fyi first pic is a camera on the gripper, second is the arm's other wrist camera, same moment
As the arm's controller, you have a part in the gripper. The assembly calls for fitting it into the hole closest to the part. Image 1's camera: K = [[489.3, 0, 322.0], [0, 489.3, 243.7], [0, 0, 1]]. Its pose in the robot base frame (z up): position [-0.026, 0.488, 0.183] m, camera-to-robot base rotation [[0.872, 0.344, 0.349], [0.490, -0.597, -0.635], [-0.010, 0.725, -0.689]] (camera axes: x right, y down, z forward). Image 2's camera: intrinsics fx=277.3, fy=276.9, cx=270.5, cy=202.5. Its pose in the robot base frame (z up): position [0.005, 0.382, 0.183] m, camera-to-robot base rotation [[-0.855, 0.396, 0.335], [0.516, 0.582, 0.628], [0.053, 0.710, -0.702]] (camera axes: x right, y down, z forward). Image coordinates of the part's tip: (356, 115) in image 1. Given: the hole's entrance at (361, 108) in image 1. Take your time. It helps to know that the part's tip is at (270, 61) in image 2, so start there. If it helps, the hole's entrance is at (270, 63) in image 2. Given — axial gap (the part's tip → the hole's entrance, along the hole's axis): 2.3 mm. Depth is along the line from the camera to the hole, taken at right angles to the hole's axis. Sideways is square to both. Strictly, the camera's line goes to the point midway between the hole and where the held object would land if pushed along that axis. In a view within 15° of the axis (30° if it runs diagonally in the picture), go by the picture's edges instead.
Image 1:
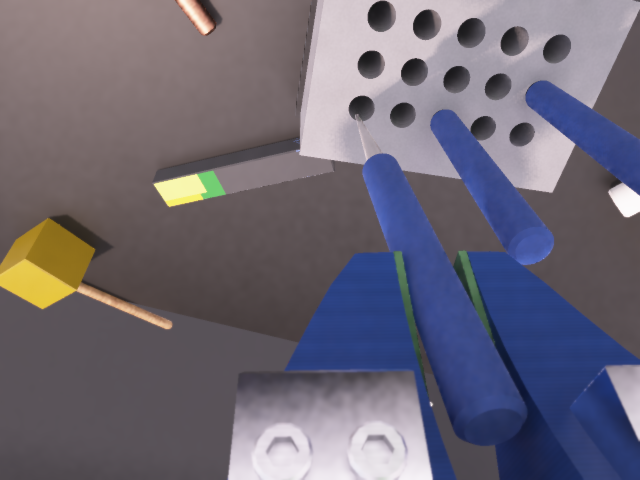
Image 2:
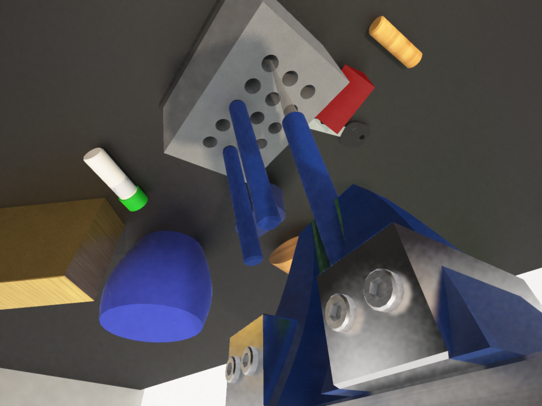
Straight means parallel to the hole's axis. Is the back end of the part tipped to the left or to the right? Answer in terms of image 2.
left
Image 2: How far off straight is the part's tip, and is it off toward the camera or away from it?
2°, toward the camera
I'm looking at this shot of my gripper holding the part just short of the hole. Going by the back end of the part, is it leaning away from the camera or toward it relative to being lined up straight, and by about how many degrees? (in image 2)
Away from the camera, 2°
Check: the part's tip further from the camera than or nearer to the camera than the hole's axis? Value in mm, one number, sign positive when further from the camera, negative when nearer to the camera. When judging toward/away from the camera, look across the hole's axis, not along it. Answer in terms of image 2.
-2
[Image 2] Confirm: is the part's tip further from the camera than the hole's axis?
No
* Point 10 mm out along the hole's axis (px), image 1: (365, 119)
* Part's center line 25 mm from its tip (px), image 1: (370, 146)
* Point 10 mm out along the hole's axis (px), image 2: (275, 75)
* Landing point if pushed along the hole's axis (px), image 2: (269, 59)
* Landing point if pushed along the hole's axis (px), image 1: (356, 113)
